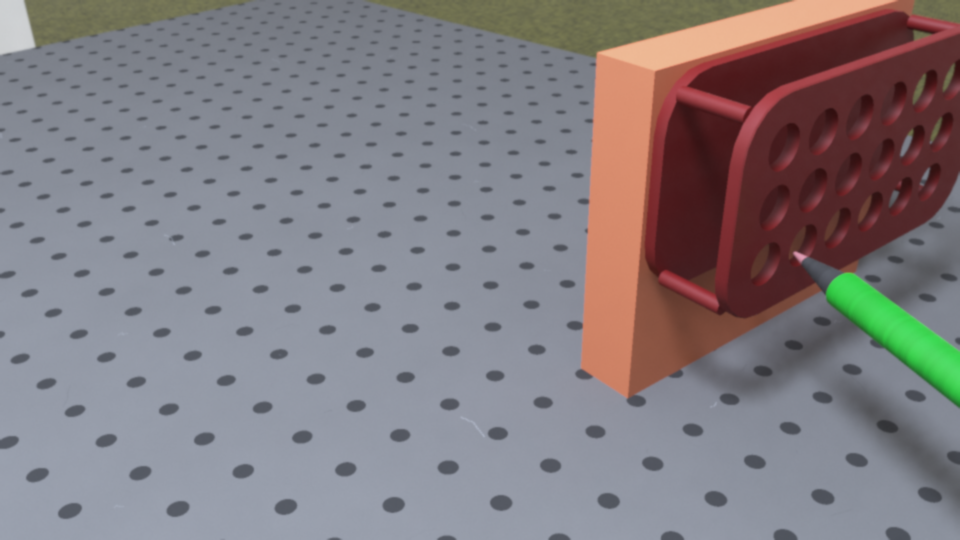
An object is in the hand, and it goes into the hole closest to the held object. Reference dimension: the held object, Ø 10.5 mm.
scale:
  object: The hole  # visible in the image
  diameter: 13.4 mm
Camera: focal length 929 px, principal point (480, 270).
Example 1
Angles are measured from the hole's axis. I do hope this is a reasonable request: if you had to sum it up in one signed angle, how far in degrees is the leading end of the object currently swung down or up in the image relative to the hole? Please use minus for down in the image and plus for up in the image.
+10°
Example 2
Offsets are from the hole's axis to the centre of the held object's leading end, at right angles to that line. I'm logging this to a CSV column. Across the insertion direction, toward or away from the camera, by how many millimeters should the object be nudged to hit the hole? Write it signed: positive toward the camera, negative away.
-3.2
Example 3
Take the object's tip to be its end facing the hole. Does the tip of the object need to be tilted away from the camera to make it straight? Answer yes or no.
no
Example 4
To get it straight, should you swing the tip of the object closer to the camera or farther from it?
closer
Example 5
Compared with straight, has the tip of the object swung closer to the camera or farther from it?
farther
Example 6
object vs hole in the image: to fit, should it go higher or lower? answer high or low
high
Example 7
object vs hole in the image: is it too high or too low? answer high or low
low
